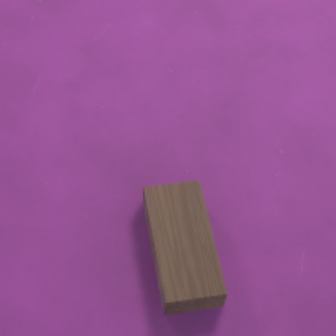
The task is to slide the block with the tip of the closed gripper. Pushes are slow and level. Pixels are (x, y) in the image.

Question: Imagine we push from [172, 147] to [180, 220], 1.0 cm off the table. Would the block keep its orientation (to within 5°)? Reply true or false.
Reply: true

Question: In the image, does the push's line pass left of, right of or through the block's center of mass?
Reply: Through it
